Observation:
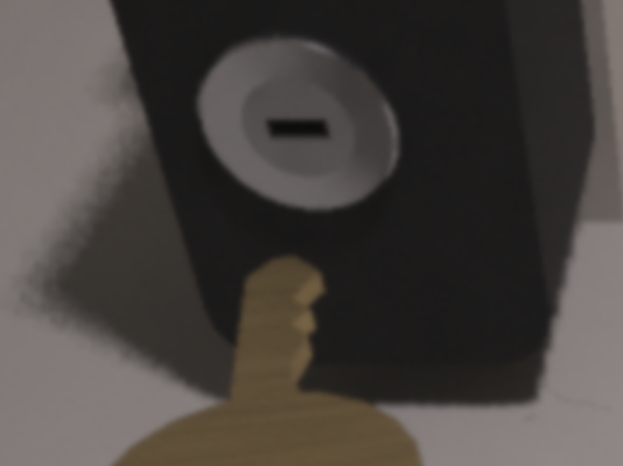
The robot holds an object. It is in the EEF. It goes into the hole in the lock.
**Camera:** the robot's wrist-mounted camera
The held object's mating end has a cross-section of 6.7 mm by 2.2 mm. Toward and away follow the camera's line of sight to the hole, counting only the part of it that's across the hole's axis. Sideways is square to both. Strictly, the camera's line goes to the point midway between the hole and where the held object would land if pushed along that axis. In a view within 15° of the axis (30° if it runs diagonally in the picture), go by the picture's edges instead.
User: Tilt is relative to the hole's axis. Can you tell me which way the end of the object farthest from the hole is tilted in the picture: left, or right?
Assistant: Right
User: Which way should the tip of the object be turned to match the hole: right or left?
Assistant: Right
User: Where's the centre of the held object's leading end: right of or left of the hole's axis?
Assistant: Right
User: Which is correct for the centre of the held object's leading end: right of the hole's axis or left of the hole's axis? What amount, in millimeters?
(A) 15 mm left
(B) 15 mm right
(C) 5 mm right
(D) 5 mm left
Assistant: C
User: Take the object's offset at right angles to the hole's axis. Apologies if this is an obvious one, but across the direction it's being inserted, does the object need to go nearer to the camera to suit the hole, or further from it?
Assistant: further
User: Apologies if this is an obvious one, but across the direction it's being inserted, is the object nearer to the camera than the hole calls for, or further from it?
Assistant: nearer
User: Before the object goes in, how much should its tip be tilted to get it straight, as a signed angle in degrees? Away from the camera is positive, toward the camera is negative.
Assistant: -6.3°
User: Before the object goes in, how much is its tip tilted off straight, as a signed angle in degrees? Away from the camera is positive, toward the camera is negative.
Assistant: +6.3°
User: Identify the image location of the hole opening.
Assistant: (298, 128)
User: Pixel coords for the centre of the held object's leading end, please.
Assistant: (287, 267)
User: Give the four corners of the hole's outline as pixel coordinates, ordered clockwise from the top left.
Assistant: (265, 118), (326, 119), (330, 138), (270, 137)
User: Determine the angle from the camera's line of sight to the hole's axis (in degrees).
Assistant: 34.0
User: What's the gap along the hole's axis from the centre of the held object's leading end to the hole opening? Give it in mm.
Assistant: 35 mm
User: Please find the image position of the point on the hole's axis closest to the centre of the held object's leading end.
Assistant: (209, 304)
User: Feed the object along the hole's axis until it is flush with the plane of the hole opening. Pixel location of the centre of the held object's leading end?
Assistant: (366, 94)
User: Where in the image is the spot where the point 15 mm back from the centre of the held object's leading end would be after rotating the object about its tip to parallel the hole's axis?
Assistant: (244, 360)
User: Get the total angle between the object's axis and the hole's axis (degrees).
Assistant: 11.2
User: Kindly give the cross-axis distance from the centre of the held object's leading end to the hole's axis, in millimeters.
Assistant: 10
